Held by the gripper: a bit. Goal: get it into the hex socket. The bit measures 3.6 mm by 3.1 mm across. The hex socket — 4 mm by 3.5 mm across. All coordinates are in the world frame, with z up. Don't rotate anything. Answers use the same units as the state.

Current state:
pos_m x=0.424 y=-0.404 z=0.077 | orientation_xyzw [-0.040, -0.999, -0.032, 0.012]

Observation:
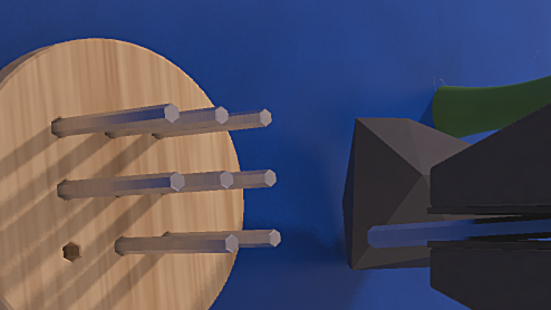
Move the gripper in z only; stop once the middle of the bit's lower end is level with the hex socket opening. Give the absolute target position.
x=0.424 y=-0.404 z=0.007

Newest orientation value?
[-0.040, -0.999, -0.032, 0.012]
